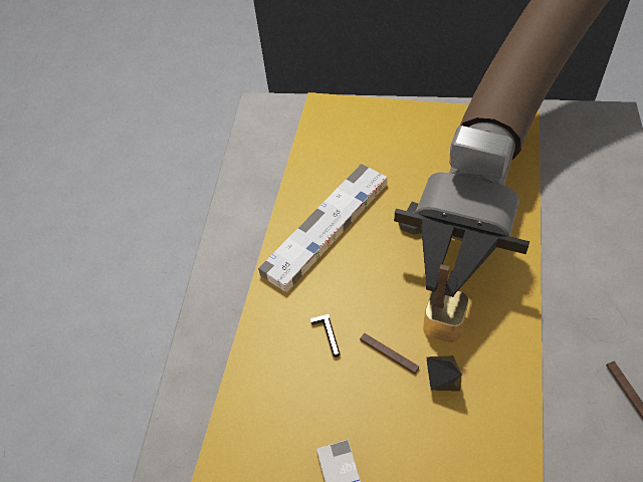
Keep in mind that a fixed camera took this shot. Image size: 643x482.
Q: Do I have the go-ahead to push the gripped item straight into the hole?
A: Yes. It's lined up and straight, so slide it straight in.
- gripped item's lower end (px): [439, 304]
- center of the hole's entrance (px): [439, 304]
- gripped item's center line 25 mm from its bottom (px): [441, 290]
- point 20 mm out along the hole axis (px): [440, 293]
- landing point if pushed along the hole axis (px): [439, 304]
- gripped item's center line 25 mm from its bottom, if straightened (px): [441, 290]
